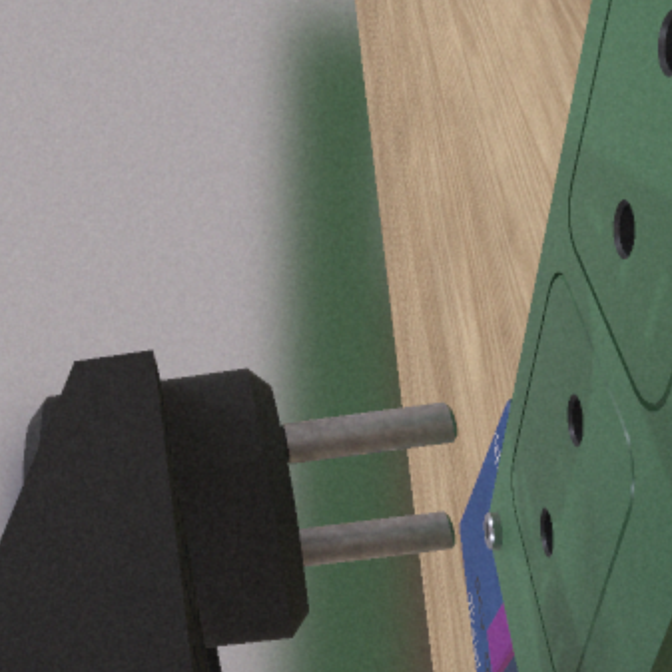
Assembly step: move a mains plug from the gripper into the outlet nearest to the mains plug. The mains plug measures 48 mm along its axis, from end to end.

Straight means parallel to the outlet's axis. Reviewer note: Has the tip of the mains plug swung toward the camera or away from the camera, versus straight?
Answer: The tip has swung 2° away from the camera.
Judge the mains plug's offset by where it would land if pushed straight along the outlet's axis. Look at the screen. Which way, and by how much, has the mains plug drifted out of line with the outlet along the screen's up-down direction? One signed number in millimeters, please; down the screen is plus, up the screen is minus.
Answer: +1 mm
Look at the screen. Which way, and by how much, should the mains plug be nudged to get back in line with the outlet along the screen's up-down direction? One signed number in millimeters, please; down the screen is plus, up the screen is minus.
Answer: -1 mm
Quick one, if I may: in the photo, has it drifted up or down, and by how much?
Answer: Down, 1 mm
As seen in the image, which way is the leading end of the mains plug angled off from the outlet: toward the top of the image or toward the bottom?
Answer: top
